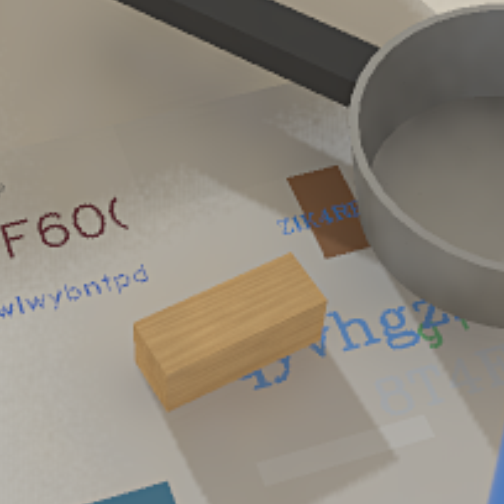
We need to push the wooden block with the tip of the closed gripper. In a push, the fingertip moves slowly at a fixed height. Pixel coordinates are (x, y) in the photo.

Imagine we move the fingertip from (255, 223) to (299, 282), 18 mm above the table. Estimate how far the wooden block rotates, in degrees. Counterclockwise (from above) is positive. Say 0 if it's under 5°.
-24

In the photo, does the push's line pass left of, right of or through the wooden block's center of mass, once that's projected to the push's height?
Right of it
